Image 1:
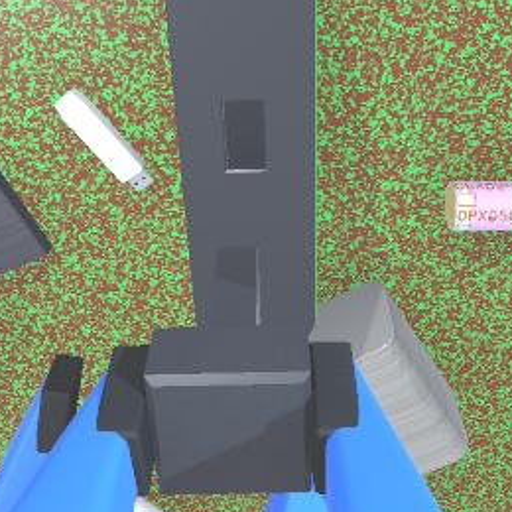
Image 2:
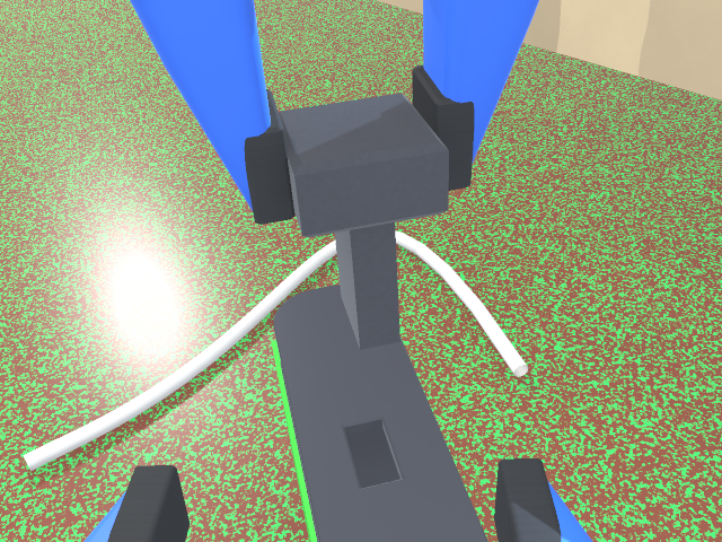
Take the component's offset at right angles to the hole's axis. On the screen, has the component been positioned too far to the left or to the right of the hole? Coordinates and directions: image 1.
It has been positioned too far to the right.
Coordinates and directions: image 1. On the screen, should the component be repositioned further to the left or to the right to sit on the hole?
It should be repositioned further to the left.
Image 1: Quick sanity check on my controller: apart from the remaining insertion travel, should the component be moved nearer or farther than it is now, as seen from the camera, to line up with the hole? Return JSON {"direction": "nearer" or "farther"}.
{"direction": "nearer"}
